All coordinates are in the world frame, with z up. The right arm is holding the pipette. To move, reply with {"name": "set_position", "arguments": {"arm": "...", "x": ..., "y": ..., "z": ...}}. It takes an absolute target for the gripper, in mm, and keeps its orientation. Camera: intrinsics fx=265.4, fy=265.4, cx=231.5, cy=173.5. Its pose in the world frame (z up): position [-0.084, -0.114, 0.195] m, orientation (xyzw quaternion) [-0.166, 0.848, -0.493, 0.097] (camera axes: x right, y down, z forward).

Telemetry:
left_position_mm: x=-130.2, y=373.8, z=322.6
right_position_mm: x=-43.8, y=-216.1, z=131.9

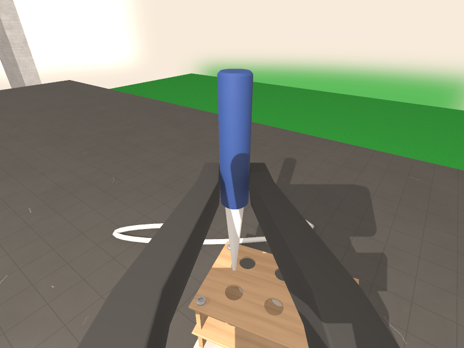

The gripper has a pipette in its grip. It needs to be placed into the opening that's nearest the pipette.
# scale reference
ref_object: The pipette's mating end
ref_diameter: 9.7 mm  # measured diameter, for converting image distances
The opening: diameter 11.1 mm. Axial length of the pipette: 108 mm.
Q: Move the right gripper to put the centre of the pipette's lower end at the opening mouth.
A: {"name": "set_position", "arguments": {"arm": "right", "x": -44.0, "y": -215.6, "z": 112.4}}
